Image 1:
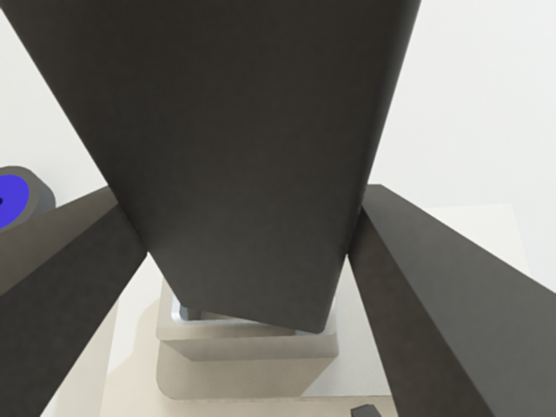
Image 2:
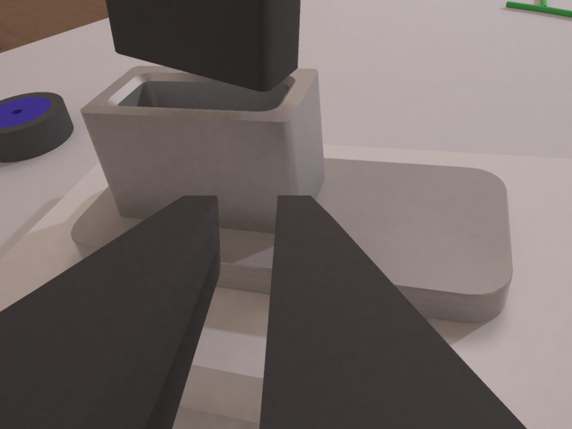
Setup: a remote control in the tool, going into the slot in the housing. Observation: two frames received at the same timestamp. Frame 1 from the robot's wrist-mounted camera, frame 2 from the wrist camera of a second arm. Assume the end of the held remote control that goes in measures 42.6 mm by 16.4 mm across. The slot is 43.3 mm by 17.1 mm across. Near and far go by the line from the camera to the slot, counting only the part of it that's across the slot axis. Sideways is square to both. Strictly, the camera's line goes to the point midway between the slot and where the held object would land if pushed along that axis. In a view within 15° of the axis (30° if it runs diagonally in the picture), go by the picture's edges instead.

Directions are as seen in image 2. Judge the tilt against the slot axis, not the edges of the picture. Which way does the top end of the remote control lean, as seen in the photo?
Right
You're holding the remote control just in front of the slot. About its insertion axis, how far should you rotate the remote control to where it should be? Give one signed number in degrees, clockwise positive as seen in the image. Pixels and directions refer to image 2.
-11°
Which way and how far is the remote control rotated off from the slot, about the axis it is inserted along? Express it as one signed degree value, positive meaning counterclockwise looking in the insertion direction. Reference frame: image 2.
-11°
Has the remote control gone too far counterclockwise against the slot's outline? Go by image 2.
No
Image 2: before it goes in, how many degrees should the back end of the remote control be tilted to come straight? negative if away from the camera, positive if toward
-3°
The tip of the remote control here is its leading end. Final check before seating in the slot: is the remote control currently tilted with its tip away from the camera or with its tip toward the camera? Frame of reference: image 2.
It is tilted with its tip 3° away from the camera.
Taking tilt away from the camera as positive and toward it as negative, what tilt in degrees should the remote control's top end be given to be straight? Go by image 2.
+3°
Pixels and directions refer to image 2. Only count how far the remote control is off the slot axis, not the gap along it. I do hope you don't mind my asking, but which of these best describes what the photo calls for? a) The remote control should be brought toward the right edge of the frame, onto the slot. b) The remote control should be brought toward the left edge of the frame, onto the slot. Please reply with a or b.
b
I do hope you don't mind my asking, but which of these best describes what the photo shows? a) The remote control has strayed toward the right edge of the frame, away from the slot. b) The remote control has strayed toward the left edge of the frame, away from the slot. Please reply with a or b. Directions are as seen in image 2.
a
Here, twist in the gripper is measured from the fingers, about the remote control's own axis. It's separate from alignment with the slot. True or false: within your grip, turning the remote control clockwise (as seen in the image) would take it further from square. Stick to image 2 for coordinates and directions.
True
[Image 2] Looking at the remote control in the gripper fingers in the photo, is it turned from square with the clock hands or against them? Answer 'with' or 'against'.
with
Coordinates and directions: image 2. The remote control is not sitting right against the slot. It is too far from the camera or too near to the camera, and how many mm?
Too near to the camera, by 6.4 mm.
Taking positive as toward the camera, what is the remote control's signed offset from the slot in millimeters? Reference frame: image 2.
+6.4 mm
